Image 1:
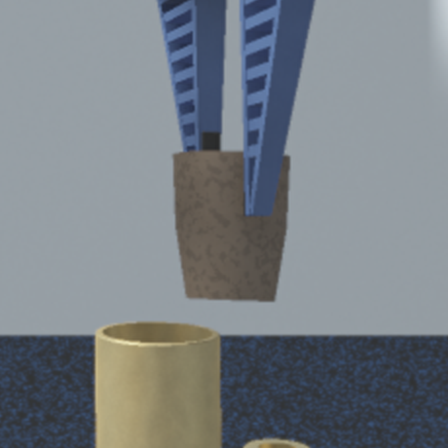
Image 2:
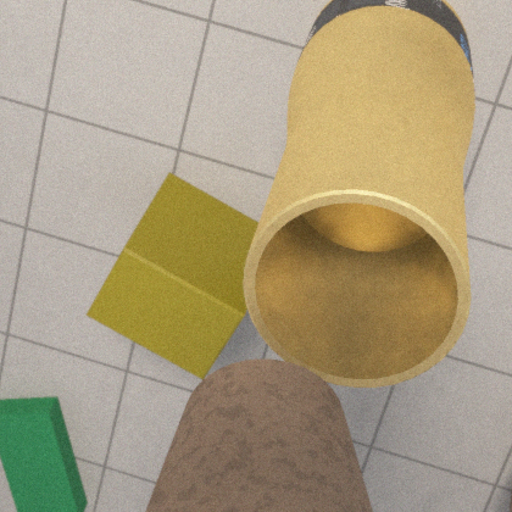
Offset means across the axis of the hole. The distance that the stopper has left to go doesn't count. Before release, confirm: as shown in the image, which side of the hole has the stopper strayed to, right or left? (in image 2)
Left
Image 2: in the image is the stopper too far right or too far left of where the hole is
too far left
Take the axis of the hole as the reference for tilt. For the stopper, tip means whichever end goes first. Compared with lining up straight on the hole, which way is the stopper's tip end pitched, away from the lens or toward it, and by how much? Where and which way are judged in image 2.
Toward the lens, 3°
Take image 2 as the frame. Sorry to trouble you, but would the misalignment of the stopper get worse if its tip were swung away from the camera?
No
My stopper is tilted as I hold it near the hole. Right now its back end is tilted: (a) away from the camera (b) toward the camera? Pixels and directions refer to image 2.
a
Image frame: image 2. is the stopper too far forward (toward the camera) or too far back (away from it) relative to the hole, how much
too far back, 17 mm
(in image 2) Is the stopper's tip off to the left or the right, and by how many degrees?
The left, 8°
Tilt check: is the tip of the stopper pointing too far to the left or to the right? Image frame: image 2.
left
